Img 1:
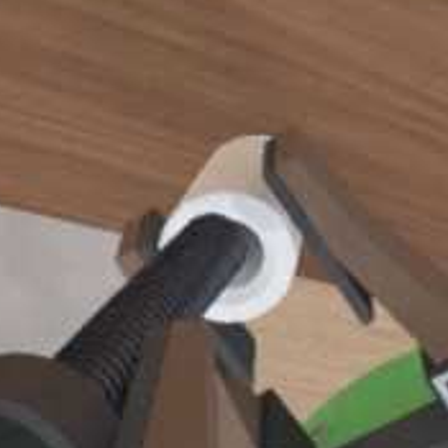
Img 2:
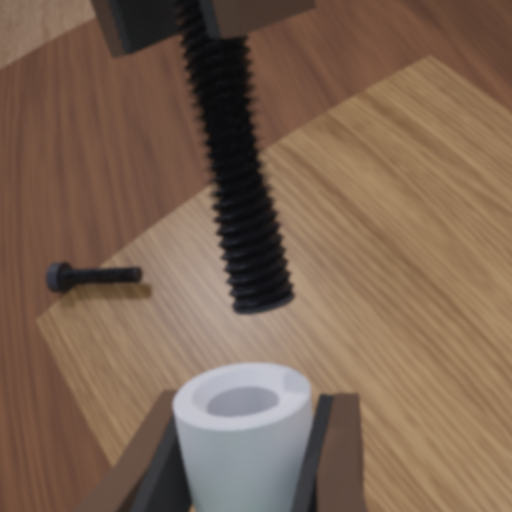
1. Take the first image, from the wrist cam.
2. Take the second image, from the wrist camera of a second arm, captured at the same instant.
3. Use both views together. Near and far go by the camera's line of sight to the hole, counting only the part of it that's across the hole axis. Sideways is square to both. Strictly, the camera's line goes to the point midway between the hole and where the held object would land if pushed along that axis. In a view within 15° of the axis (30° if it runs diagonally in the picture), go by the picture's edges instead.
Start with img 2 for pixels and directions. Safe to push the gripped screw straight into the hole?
No. Swing the gripped screw's tail end 7.9 degrees right and 5.6 degrees to the near side, pivoting on its tip. Move the gripped screw 4.8 mm left and 3.7 mm to the near side. Then push it straight in.
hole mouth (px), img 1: (226, 258)
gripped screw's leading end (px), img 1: (215, 244)
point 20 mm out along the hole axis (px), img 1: (205, 305)
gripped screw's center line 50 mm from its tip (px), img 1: (63, 414)
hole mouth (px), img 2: (241, 391)
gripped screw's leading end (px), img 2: (264, 304)
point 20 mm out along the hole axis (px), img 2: (228, 263)
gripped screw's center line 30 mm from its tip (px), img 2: (224, 104)
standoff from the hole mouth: 12.0 mm
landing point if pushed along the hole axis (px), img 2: (270, 377)
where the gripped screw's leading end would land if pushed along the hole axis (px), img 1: (227, 220)

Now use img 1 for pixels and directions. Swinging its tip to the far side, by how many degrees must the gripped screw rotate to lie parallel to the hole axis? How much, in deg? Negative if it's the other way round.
+6.1
